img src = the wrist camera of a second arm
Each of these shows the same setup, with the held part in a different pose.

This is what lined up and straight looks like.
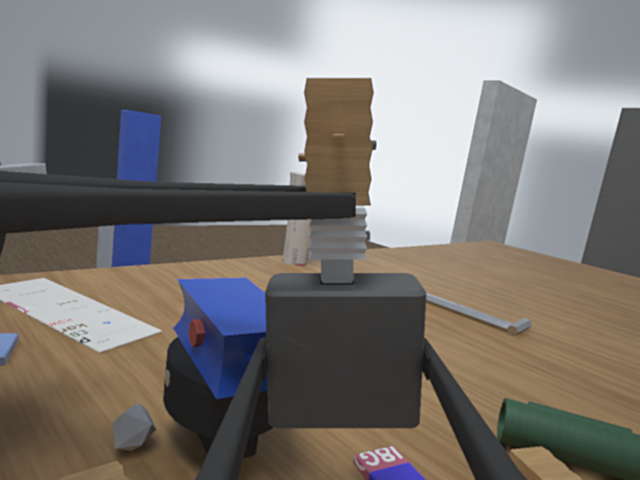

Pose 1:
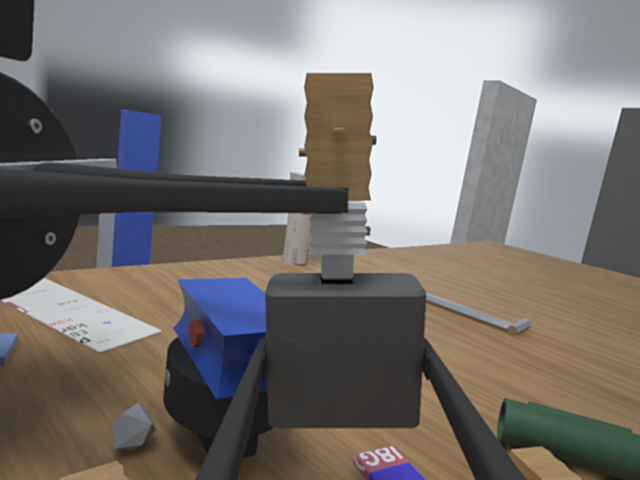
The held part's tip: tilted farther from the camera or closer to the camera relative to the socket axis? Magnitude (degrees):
0°
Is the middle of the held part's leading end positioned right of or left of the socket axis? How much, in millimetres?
0 mm
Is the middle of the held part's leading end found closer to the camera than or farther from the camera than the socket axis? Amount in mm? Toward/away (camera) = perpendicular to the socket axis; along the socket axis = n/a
0 mm
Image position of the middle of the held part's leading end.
[337, 275]
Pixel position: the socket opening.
[336, 280]

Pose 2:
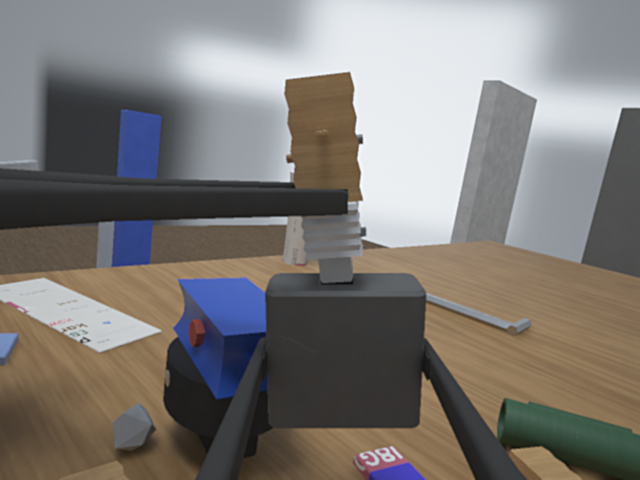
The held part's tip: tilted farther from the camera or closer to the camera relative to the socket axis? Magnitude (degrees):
closer, 1°
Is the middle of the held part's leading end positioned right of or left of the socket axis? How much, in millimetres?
0 mm
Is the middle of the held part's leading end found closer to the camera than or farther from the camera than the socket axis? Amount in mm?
closer, 2 mm
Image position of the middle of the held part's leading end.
[337, 279]
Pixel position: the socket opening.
[336, 280]
